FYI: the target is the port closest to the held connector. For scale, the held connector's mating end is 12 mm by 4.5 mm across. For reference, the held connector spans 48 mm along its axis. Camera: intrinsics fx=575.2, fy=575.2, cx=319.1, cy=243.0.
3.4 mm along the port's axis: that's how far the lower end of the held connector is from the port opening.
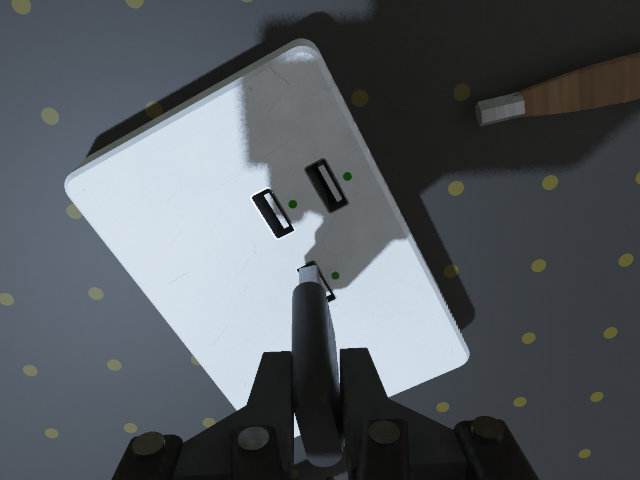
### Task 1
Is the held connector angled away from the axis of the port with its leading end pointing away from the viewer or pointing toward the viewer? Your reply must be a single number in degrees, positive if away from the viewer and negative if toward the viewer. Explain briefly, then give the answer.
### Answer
Leading end at (312, 287)
30 mm back along its center line: (316, 366)
If it were straight, that would be at (317, 365)
The difference has a component of 0.8 px away from the viewer
At about 4.09 px/mm, that's 0.8 / 4.09 = 0.2 mm
Its rear end leans asin(0.2 / 30) = 0° that way
Final answer: 0
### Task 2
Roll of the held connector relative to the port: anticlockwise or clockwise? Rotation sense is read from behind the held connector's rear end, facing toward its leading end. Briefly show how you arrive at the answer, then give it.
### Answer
Across its leading end, its midline runs from (303, 289) to (322, 285)
Matched to the port, that would run from (304, 291) to (321, 283)
So it's rolled about 17° clockwise
Final answer: Clockwise
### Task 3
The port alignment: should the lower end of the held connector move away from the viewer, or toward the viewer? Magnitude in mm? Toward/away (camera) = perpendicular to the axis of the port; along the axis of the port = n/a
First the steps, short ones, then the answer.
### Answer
Leading end at (312, 287), port at (316, 284)
Gap along the axis ≈ 3.4 mm
Pushed straight in, it lands at (312, 280)
Its miss has a component of 3.9 px toward the viewer
Scale that way ≈ 3.49 px/mm
Offset = 3.9 / 3.49 = 1.1 mm
Final answer: 1.1 mm away
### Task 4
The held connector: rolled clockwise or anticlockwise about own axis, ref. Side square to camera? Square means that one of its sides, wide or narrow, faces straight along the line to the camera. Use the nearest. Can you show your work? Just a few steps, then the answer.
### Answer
Across its leading end, its midline runs from (303, 289) to (322, 285)
Square to the camera, that would run from (303, 287) to (322, 287)
So it's rolled about 9° anticlockwise
Final answer: Anticlockwise
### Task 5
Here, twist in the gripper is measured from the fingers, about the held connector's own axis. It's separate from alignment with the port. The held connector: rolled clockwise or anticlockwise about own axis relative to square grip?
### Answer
Anticlockwise
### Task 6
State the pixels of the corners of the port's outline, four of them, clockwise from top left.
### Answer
(296, 269), (313, 260), (336, 298), (319, 306)
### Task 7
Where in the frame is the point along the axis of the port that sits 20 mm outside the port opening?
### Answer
(320, 330)
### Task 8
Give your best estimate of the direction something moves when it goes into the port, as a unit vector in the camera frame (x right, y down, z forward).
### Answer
[-0.04, -0.44, 0.90]
